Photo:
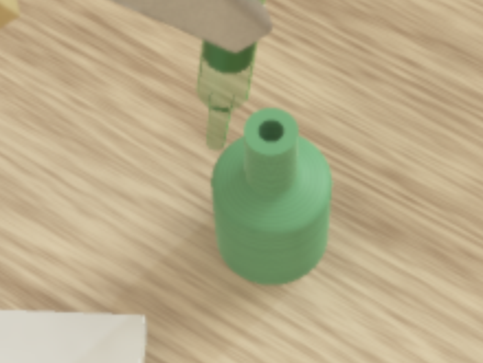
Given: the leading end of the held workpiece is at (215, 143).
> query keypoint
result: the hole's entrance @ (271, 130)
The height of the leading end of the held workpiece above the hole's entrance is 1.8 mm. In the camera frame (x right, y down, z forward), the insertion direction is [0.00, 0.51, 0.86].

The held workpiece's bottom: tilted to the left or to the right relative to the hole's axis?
Left

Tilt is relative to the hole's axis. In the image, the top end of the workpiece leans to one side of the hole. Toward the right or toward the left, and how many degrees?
Toward the right, 7°

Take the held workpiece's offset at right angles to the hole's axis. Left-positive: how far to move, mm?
-12.9 mm

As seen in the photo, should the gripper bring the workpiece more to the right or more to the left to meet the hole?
It should bring it more to the right.

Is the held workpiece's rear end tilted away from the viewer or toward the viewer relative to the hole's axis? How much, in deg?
Away, 1 degree

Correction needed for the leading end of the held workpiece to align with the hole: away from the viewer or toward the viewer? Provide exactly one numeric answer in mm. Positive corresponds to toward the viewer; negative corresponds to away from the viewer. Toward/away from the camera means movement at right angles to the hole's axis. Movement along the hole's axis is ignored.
-3.6

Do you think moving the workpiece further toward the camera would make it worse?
Yes

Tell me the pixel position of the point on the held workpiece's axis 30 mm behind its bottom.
(226, 67)

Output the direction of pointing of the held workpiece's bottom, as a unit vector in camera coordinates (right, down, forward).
[-0.11, 0.53, 0.84]

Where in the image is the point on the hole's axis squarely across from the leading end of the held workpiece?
(271, 126)

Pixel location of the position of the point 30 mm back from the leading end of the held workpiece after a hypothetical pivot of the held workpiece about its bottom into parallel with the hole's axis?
(209, 70)

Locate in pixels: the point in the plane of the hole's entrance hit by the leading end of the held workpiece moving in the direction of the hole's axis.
(215, 147)
